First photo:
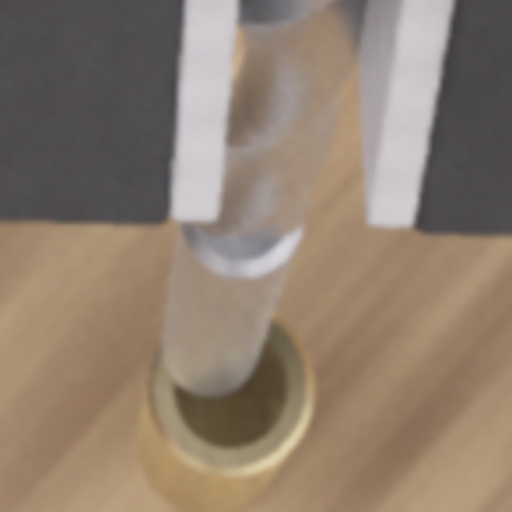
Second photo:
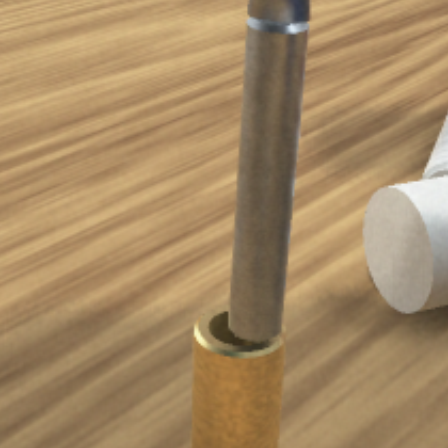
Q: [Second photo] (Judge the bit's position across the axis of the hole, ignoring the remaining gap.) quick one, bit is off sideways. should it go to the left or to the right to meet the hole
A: to the left
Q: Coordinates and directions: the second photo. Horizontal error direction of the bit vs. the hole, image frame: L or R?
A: R
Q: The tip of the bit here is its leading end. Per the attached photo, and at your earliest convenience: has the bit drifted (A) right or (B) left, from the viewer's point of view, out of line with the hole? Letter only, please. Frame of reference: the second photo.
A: A
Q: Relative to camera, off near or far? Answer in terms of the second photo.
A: Near
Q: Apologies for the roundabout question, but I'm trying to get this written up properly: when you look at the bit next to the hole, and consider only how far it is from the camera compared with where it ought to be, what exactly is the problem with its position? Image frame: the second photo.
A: It's too close to the camera
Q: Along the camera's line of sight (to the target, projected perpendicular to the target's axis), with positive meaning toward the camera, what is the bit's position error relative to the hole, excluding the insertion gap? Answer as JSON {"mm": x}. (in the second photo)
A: {"mm": 1.9}
